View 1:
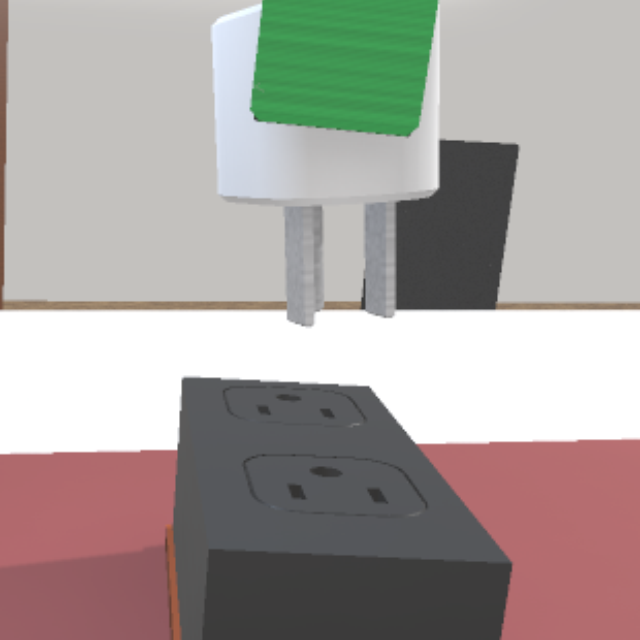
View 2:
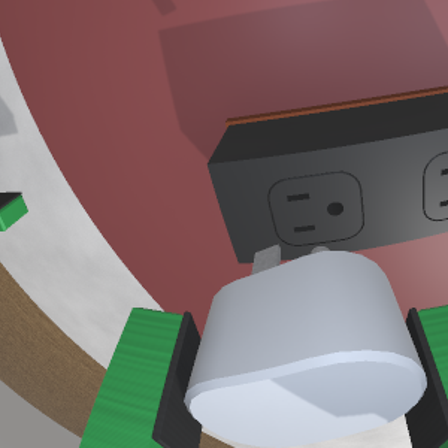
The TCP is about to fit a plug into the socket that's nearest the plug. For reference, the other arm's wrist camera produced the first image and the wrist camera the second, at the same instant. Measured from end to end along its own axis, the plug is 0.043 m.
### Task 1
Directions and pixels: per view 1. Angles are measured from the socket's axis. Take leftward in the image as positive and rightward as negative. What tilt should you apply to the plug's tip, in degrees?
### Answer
7°
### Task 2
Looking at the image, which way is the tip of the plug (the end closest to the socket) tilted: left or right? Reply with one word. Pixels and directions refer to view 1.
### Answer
right
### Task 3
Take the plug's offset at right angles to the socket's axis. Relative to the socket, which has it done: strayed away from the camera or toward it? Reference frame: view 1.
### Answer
toward
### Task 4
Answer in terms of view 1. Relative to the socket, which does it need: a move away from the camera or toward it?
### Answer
away
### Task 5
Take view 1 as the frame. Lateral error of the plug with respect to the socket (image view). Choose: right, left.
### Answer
Left
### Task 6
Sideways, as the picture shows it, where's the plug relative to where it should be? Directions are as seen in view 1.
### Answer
Too far left
